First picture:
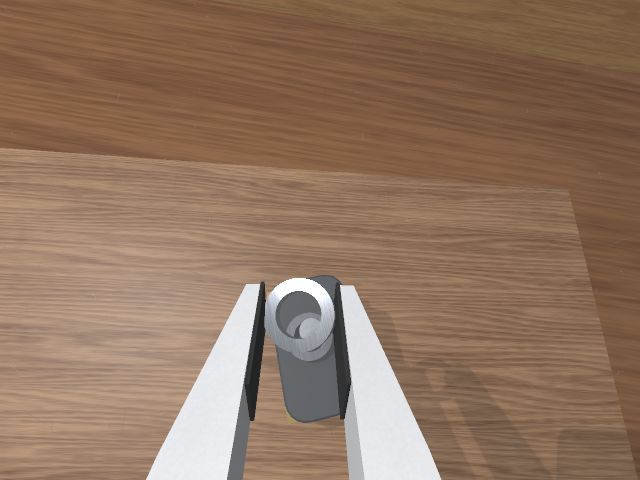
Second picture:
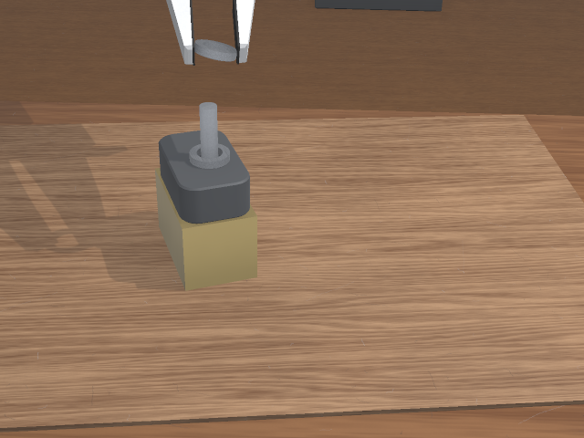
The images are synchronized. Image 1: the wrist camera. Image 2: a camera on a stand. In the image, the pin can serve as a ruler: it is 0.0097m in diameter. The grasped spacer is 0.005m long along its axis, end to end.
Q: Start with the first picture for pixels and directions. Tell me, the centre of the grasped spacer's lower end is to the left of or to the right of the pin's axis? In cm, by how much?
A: Left, 0.42 cm
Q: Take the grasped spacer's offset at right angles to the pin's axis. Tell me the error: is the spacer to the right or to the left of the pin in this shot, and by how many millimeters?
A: To the left, 4.2 millimeters
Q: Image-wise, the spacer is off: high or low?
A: High
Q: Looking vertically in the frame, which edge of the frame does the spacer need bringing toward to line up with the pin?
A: The bottom edge
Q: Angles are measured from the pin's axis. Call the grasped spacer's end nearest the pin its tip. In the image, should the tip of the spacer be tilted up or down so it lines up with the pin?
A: down
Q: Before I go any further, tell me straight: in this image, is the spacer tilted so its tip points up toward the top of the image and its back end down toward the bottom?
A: Yes
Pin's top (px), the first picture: (311, 330)
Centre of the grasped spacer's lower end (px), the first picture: (301, 314)
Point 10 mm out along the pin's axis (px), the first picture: (312, 327)
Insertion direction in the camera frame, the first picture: [-0.07, 0.34, 0.94]
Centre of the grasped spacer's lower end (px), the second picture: (214, 54)
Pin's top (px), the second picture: (208, 105)
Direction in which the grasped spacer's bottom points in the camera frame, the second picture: [-0.24, 0.90, 0.38]
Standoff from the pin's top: 3.03 cm
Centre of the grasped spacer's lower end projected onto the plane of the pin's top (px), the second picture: (216, 107)
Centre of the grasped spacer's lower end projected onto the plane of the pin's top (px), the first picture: (301, 325)
